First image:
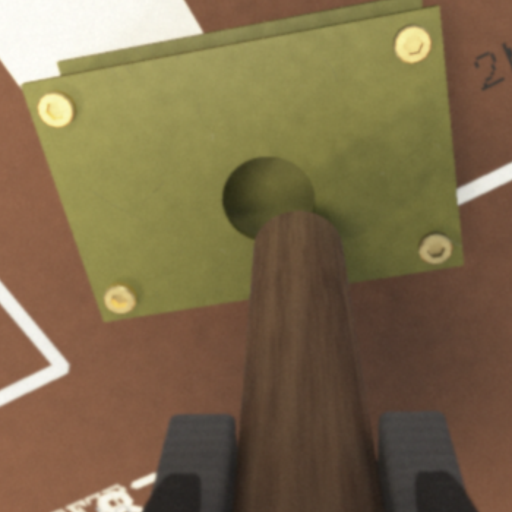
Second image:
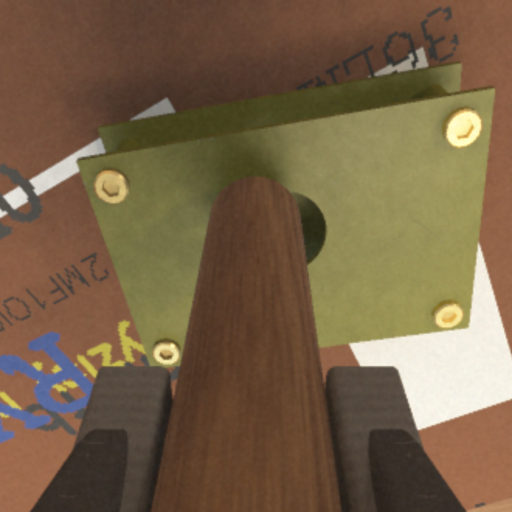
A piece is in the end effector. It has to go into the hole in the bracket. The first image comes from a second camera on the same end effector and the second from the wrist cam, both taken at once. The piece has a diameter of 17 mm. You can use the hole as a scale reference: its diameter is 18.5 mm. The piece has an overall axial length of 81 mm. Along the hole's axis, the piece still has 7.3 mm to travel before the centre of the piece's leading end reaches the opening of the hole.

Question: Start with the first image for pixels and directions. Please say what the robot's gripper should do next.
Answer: Tilt the piece's back end 3 degrees closer to the camera, pivoting on its leading end. Move the piece 6.2 mm left and 6.3 mm closer to the camera. Then push it straight in.

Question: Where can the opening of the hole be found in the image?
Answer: (268, 200)

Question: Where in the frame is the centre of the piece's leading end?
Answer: (298, 247)

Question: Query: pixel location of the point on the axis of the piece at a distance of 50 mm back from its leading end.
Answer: (305, 440)

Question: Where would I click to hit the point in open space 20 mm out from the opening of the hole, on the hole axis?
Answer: (263, 245)

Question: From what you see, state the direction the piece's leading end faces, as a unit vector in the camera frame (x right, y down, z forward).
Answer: [-0.02, -0.45, 0.89]

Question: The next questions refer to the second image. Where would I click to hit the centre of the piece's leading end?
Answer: (255, 219)

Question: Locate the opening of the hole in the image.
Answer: (281, 234)

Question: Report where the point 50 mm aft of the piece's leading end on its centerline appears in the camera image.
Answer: (250, 383)

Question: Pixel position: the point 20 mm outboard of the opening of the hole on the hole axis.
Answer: (287, 284)

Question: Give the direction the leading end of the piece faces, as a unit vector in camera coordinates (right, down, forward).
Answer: [0.02, -0.61, 0.79]

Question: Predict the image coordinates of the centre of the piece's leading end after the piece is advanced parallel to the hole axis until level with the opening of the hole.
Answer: (254, 203)

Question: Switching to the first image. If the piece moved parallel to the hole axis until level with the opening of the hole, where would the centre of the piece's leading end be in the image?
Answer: (298, 230)

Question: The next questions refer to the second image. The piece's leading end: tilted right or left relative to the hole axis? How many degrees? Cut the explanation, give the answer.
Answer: Right, 1 degree

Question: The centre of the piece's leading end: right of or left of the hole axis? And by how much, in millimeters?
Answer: Left, 5.1 mm

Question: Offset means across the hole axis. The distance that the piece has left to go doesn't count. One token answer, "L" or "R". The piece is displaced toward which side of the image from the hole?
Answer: L

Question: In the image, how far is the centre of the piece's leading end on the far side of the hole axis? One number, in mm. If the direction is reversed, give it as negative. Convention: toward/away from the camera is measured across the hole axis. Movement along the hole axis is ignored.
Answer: -7.2
